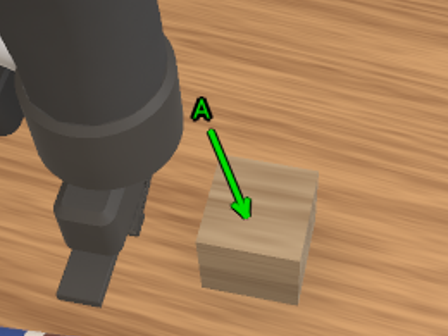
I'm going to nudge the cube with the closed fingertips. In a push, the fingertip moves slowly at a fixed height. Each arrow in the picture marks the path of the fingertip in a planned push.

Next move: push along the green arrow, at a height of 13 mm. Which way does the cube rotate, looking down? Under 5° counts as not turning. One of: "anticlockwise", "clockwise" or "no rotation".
anticlockwise
